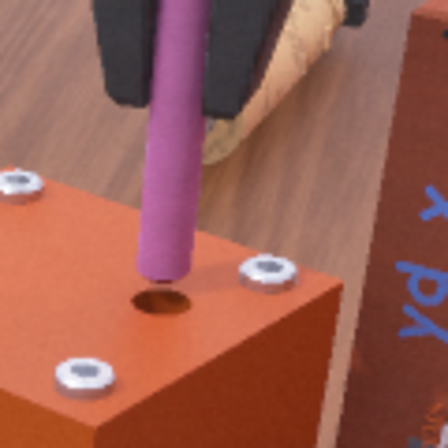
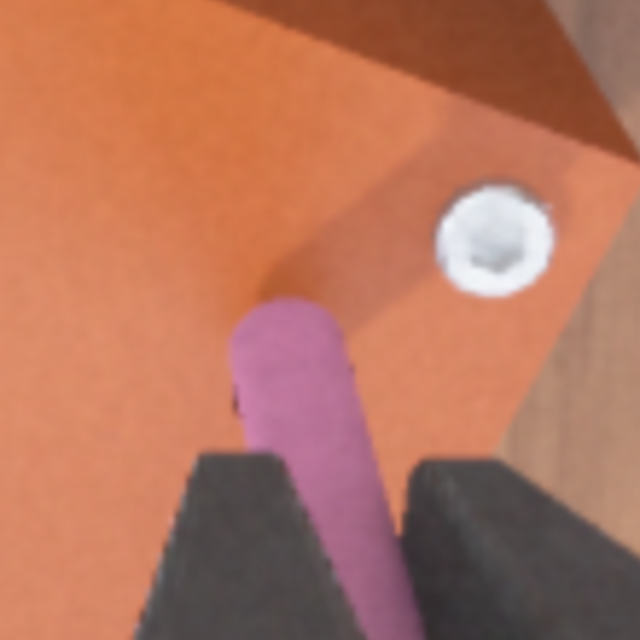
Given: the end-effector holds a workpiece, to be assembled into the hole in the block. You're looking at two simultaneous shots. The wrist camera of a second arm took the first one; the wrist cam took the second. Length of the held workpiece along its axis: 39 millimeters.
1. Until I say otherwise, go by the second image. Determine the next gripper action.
Tilt the workpiece's tail end 4° toward the camera, pivoting on its tip. Shift the workpiece 3.3 mm away from the camera. Then slide it straight in.
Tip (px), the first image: (163, 273)
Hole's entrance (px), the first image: (161, 302)
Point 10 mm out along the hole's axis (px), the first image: (172, 208)
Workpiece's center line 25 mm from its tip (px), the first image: (185, 34)
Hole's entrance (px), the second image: (293, 388)
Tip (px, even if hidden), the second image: (284, 342)
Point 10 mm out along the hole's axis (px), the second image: (322, 485)
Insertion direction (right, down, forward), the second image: [-0.01, -0.49, 0.87]
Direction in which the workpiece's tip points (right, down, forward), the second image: [-0.01, -0.56, 0.83]
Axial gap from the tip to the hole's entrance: 1.6 mm
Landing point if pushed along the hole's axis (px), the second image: (280, 328)
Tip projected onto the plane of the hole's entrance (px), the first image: (161, 287)
